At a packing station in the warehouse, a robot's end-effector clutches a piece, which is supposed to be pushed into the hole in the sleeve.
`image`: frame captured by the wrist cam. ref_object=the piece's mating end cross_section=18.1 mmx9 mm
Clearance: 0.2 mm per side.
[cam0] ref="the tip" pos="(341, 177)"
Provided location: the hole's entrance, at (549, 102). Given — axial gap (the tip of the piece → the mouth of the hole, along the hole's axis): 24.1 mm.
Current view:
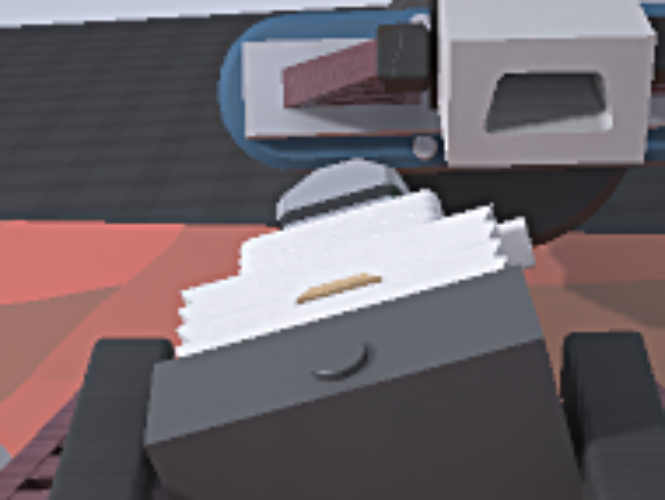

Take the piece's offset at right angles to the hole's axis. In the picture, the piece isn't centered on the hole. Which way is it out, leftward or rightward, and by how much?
Leftward, 29.0 mm
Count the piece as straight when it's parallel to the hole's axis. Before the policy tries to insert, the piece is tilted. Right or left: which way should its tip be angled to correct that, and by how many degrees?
Right, 3 degrees
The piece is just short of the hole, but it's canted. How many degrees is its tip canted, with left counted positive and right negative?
+3°
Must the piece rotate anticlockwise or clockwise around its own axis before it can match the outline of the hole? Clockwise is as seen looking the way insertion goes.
clockwise
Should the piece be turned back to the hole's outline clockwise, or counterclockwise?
clockwise
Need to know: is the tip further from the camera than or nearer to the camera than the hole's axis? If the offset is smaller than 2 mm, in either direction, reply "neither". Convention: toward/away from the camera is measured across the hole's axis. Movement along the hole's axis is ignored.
nearer
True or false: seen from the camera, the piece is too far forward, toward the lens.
True
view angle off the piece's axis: 27 deg
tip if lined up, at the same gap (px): (574, 182)
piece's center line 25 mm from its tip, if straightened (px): (342, 282)
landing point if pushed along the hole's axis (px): (340, 97)
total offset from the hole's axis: 29.7 mm
